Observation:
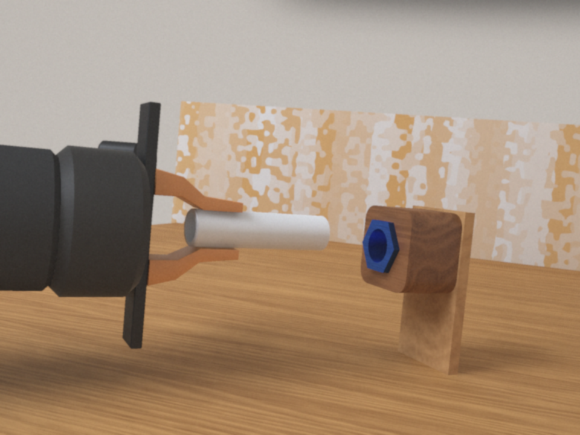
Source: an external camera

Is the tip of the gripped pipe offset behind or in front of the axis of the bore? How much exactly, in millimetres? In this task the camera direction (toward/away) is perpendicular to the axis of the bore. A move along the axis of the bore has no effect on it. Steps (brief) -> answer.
Tip at [320, 233], bore at [377, 245]
Gap along the axis ≈ 37.8 mm
Pushed straight in, it lands at [374, 236]
Its miss has a component of 3.0 px away from the viewer
Scale that way ≈ 0.91 px/mm
Offset = 3.0 / 0.91 = 3.3 mm
Answer: behind, 3.3 mm
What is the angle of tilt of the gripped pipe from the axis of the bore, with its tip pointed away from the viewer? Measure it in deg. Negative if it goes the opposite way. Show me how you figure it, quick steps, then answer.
Tip at [320, 233]
50 mm back along its center line: [243, 229]
If it were straight, that would be at [241, 229]
The difference has a component of 2.2 px toward the viewer
At about 0.68 px/mm, that's 2.2 / 0.68 = 3.2 mm
Its back end leans asin(3.2 / 50) = 4° that way, so its tip points away from the viewer
Answer: 4
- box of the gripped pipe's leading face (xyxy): [311, 216, 329, 250]
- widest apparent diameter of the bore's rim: 34 px
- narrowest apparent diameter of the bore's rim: 19 px
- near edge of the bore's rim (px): [387, 246]
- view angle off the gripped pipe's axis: 58 deg
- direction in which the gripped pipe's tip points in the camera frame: [0.87, 0.05, 0.49]
